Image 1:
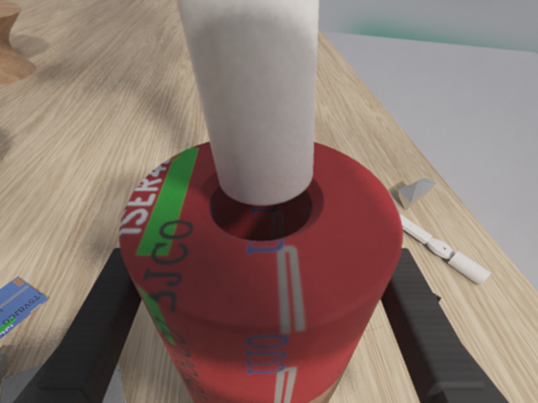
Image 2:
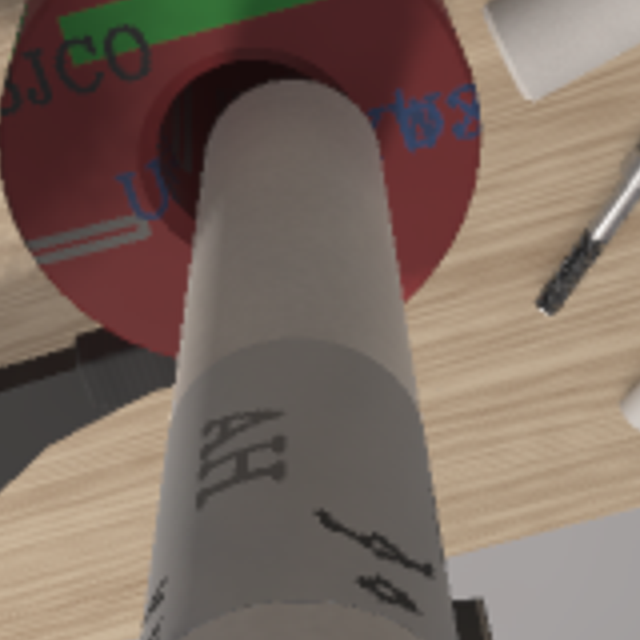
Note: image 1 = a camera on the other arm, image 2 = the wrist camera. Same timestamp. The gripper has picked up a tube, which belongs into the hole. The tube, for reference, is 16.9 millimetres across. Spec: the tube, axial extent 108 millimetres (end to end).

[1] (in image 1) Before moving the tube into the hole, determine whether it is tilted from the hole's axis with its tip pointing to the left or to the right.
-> Right

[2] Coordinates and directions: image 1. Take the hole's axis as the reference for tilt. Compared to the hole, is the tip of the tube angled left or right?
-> Right.

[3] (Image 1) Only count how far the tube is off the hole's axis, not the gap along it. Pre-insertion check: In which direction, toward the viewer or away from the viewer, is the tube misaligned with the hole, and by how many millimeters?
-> Away from the viewer, 3.7 mm

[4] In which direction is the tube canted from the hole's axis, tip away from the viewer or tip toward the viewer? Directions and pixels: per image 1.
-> Away

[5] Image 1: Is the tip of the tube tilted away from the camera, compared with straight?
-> Yes
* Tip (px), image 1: (265, 177)
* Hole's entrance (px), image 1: (260, 194)
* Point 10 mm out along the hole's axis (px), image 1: (260, 145)
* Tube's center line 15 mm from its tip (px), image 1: (257, 98)
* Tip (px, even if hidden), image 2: (292, 164)
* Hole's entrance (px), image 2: (252, 160)
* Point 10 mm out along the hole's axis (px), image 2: (256, 206)
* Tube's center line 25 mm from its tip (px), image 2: (293, 271)
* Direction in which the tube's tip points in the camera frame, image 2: [0.00, -0.56, 0.83]
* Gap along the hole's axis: 1.2 mm
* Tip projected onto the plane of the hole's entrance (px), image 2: (291, 159)
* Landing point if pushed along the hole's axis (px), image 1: (265, 182)

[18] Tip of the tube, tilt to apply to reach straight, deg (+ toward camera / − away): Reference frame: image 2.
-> 5°

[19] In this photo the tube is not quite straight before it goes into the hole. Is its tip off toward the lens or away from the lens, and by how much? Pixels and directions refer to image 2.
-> Away from the lens, 5°
